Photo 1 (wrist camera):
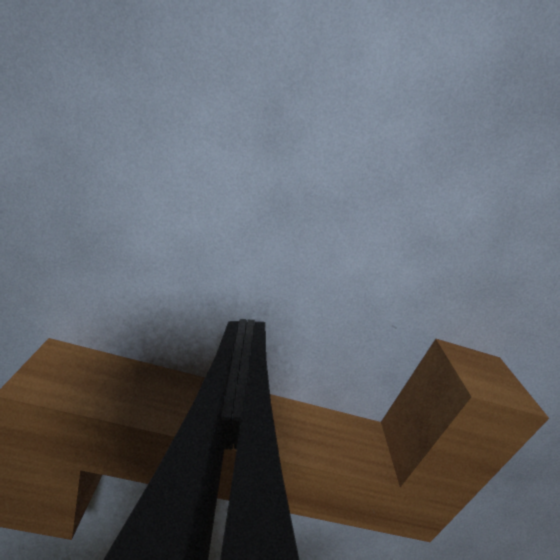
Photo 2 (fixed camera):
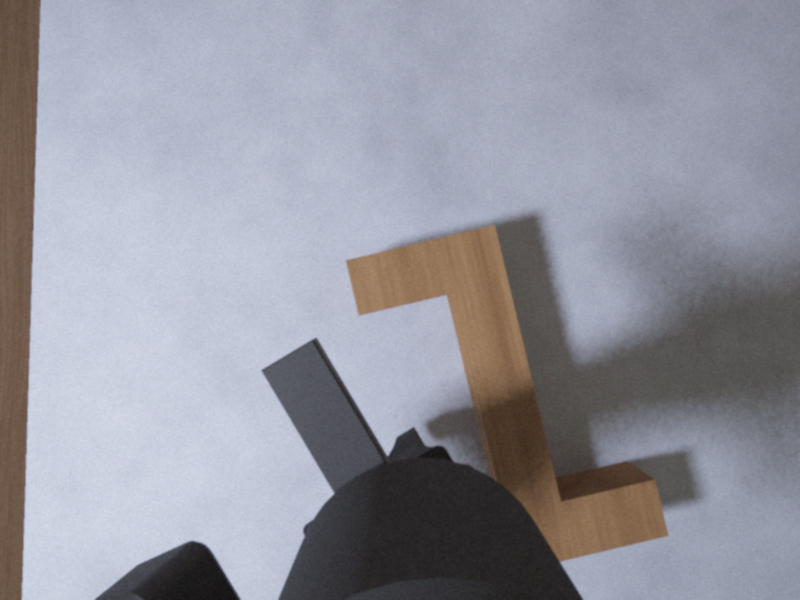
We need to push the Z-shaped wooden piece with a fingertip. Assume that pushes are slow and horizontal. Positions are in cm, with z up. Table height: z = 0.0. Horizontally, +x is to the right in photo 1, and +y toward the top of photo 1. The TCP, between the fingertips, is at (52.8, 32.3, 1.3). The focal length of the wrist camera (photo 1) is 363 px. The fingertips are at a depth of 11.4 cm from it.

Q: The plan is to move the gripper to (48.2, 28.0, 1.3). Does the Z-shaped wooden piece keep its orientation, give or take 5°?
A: No.
